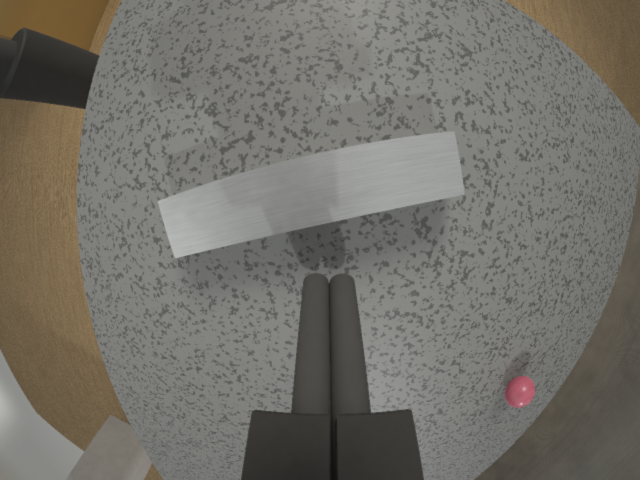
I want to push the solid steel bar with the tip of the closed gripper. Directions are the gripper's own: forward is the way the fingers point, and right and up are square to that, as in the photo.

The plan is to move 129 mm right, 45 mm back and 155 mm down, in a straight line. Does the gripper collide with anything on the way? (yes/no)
no

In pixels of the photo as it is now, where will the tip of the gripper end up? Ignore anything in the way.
[455, 428]

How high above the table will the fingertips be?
13 mm
